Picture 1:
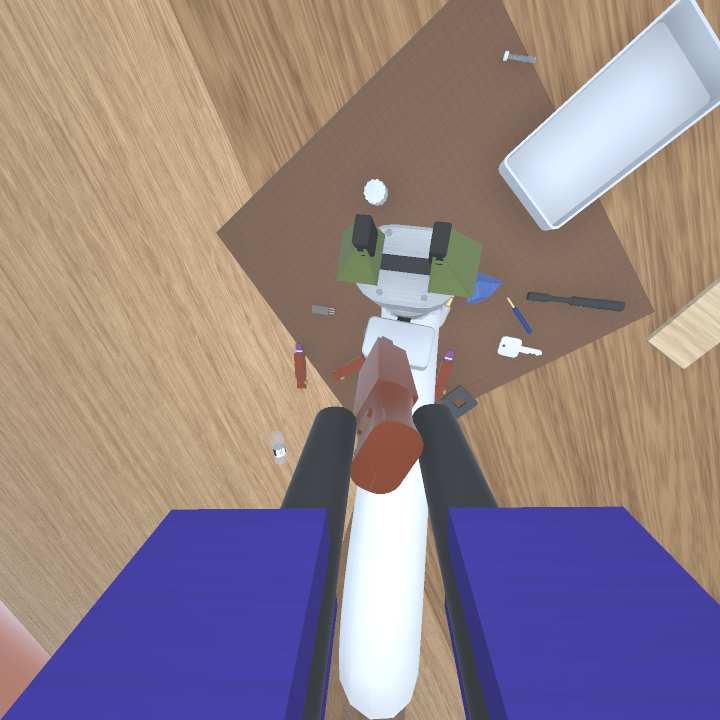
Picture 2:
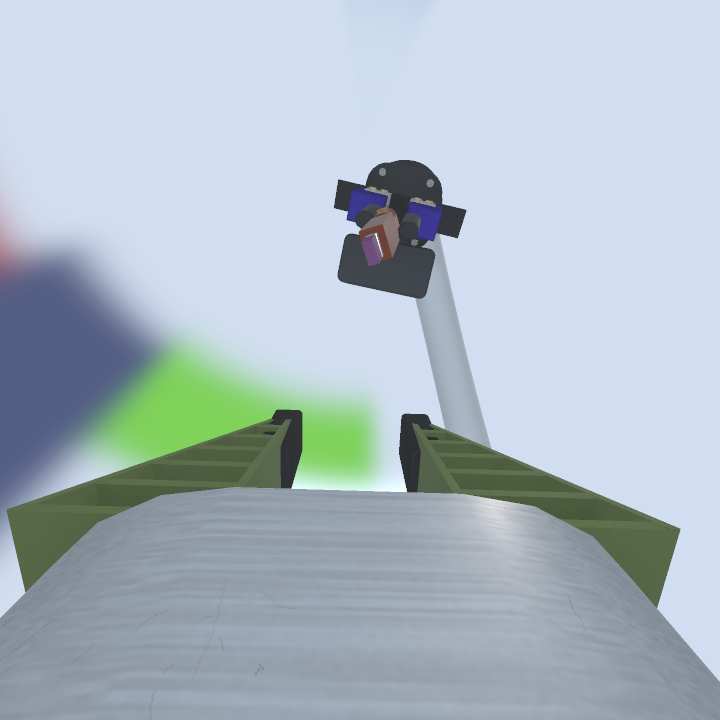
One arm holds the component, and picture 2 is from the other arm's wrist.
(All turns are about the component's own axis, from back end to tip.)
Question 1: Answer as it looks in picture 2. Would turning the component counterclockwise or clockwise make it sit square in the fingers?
clockwise
